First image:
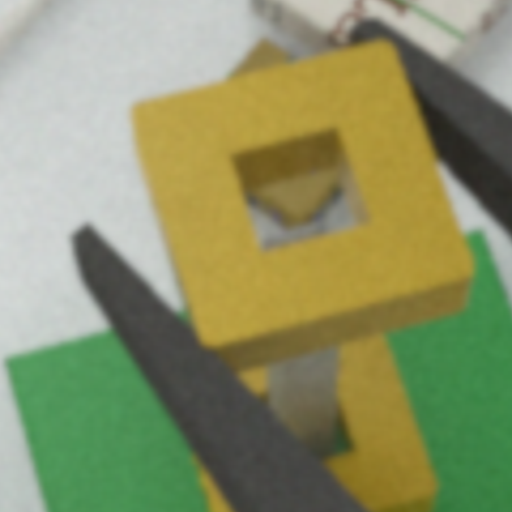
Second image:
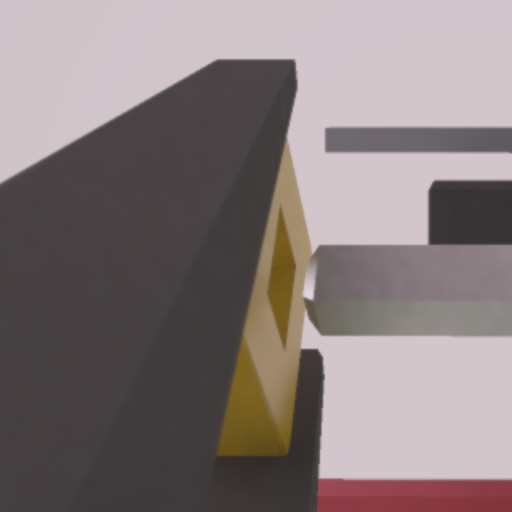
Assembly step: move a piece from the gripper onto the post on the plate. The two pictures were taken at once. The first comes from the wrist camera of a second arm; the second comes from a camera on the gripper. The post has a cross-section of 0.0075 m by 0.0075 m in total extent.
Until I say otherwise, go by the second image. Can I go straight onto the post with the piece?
Yes. It's lined up and straight, so slide it straight on.

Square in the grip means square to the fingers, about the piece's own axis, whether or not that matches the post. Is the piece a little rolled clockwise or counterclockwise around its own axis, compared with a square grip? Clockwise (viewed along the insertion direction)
clockwise

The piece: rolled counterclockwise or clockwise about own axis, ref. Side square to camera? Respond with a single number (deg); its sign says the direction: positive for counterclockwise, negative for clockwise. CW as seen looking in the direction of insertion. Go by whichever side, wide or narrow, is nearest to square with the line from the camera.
34.6
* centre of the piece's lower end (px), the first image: (299,227)
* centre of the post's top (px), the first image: (303,251)
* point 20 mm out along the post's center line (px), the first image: (303,166)
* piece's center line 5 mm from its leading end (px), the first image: (299,207)
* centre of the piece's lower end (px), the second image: (282,279)
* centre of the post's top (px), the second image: (307,290)
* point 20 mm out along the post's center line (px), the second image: (133,290)
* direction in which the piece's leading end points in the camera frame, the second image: [1.00, 0.00, 0.00]
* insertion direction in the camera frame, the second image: [1.00, 0.00, -0.01]
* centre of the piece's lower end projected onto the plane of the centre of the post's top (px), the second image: (309,279)
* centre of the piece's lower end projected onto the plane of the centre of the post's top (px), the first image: (299,240)
